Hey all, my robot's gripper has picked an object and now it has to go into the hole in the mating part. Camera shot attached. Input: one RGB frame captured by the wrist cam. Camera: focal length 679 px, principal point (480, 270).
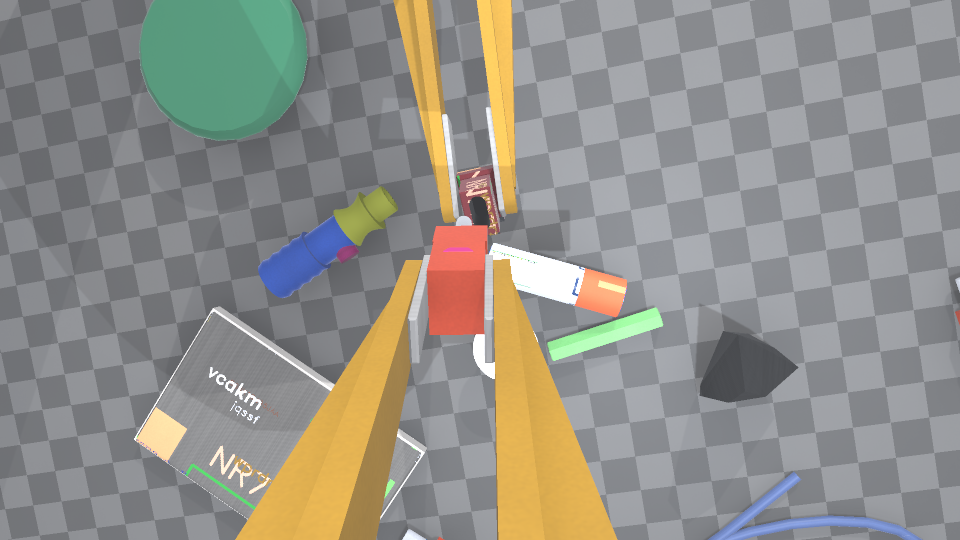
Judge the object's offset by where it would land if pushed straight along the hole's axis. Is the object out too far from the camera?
Yes

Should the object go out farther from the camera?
No

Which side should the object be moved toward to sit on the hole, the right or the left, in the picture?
right

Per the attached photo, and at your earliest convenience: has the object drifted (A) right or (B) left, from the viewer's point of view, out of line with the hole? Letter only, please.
B

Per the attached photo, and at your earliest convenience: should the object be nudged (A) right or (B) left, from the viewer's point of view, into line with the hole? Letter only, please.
A

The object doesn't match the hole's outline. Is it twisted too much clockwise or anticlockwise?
clockwise

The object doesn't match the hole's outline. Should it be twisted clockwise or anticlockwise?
anticlockwise

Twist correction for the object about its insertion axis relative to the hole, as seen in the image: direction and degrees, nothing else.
counterclockwise 12°
